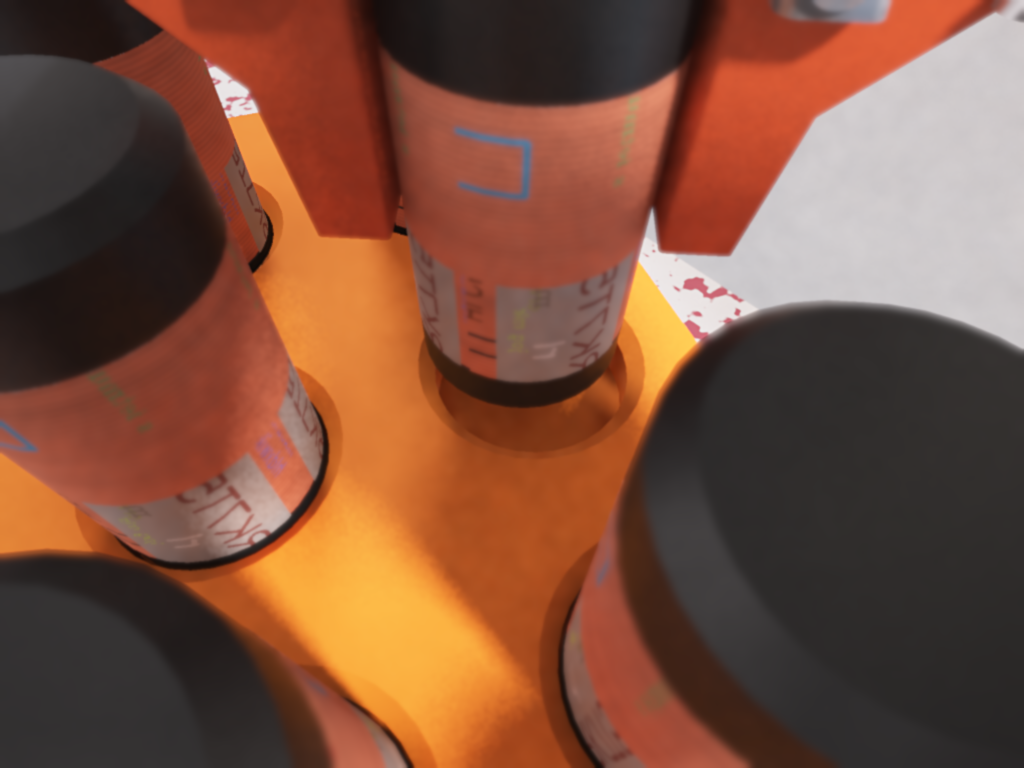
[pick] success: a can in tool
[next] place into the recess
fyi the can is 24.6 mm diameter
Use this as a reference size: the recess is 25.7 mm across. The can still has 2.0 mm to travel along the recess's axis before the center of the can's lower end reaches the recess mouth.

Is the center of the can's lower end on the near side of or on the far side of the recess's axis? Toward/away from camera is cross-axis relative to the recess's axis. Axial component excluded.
Far side
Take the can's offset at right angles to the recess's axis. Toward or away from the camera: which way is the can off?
Away from the camera
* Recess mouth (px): (531, 358)
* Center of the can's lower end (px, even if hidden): (520, 337)
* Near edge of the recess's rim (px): (527, 443)
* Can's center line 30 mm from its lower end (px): (530, 125)
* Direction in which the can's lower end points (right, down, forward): [-0.02, 0.56, 0.83]
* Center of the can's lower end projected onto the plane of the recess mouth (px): (520, 346)
